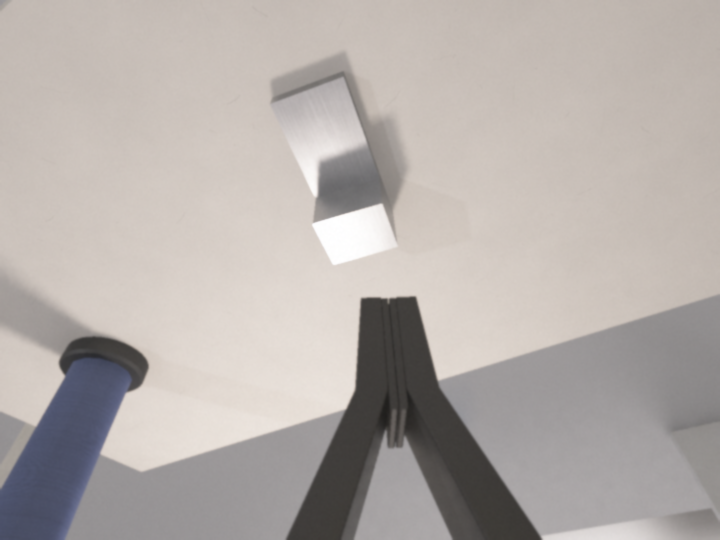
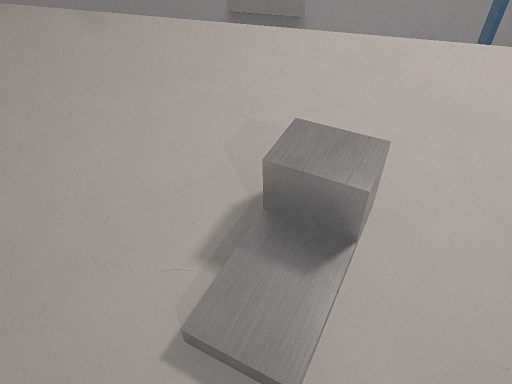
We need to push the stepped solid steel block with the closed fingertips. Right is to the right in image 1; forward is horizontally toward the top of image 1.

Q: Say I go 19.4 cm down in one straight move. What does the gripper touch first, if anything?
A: Nothing
